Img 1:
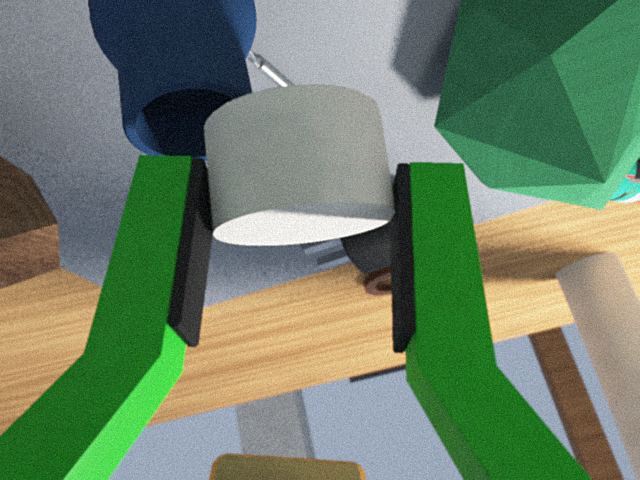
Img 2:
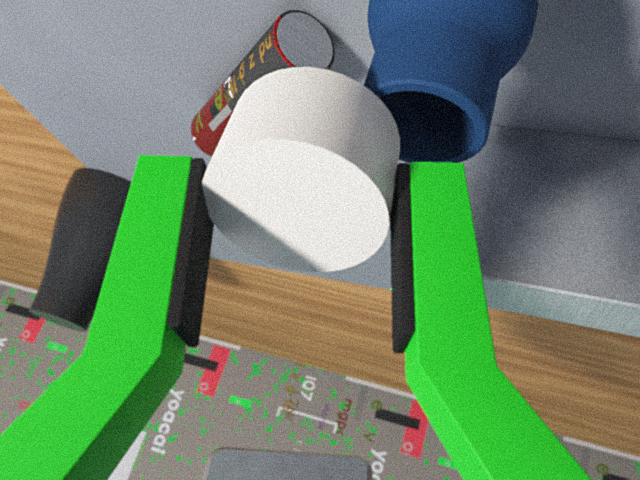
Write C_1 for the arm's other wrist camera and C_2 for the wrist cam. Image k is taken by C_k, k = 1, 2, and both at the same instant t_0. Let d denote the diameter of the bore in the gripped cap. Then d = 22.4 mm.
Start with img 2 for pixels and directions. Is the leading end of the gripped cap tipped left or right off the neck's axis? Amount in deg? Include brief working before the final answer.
Leading end at (315, 140)
10 mm back along its center line: (303, 183)
If it were straight, that would be at (297, 192)
The difference has a component of 4.0 px right
At about 6.55 px/mm, that's 4.0 / 6.55 = 0.6 mm
Its rear end leans asin(0.6 / 10) = 3° that way, so its leading end points left
So: 3° left
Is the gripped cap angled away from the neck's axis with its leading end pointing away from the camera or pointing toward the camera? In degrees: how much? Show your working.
If it were straight, the gripped cap would be seen about 57° from end-on
It's seen about 42° from end-on
Its rear end leans 57 - 42 = 15° toward the camera, so its leading end points away from the camera
So: 15° away
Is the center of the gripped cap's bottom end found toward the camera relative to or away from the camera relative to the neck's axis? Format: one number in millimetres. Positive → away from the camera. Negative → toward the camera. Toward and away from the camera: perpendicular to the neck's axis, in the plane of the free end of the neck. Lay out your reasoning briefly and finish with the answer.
Img 2: leading end at (315, 140), neck at (419, 128)
Img 1: leading end at (293, 123), neck at (192, 126)
Let g be the gap along the axis, d the offset away from img 2's camera, and s the offset to the right in img 2
s ≈ -15.2 mm
In img 2 it looks 5.6 mm out along the axis: 0.8 g + 0.59 d + 0.06 s = 5.6
In img 1 it looks 1.2 mm out along the axis: 0.79 g - 0.62 d = 1.2
Solving: g = 4.9 mm, d = 4.3 mm
So: +4.3
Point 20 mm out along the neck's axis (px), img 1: (209, 236)
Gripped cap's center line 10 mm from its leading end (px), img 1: (300, 186)
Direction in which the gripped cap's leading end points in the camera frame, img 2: [0.18, -0.76, 0.62]
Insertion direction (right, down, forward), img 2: [0.28, -0.88, 0.39]
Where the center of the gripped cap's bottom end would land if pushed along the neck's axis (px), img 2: (324, 115)
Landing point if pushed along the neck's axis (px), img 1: (287, 98)
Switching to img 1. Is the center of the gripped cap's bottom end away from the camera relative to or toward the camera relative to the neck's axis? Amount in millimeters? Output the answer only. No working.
2.7 mm toward
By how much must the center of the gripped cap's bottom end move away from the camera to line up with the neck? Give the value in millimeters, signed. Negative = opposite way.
+2.7
